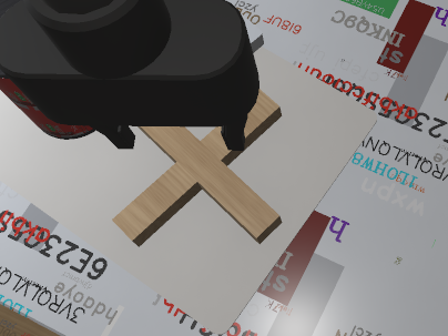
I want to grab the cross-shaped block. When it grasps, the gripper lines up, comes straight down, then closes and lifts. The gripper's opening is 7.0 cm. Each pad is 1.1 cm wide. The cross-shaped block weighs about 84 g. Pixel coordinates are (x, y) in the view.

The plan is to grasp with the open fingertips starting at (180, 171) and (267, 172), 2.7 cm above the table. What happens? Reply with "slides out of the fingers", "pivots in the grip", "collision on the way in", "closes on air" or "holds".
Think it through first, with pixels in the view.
Way in: clear.
Between the pads: nothing. They close 0.8 cm short of it.
Answer: closes on air
